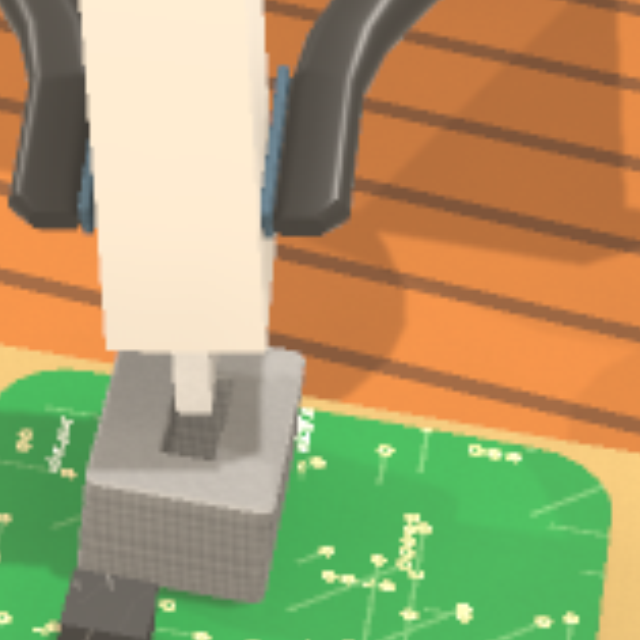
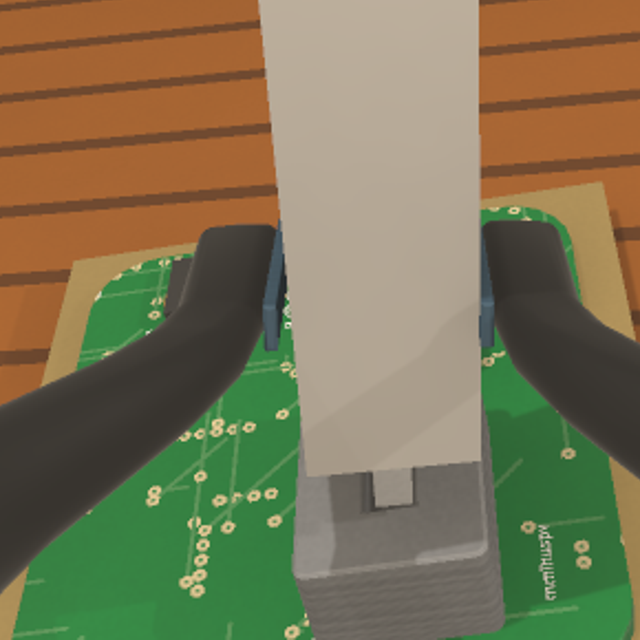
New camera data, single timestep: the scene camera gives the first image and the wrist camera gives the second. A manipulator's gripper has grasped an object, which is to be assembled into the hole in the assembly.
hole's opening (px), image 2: (388, 453)
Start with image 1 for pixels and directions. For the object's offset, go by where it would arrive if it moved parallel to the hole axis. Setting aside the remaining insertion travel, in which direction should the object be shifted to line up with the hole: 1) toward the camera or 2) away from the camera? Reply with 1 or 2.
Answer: 1
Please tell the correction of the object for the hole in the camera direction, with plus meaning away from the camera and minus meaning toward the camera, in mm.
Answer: -2.9 mm
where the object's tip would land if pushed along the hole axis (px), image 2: (393, 473)
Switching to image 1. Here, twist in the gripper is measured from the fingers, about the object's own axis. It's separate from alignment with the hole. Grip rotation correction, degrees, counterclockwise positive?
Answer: -4°
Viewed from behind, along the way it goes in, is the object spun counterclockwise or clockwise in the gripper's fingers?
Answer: counterclockwise
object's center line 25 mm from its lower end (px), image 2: (378, 275)
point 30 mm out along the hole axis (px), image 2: (330, 234)
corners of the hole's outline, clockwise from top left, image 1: (181, 369), (232, 378), (214, 460), (161, 450)
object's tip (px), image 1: (198, 379)
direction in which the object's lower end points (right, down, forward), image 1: [0.12, 0.89, 0.44]
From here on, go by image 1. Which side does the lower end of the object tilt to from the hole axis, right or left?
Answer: right
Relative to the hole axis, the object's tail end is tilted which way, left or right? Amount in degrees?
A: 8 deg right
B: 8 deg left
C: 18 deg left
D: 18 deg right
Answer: B
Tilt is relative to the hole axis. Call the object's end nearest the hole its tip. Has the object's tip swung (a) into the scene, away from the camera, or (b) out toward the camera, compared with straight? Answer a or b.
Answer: b
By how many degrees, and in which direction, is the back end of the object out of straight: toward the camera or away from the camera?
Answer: 2°, away from the camera
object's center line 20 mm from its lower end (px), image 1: (187, 219)
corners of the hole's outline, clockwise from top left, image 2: (363, 406), (412, 399), (415, 504), (361, 511)
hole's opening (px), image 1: (197, 414)
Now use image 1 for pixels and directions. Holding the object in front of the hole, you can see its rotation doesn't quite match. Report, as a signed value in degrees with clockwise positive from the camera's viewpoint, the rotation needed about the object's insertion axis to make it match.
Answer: +4 degrees
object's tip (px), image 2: (389, 458)
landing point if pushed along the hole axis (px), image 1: (196, 397)
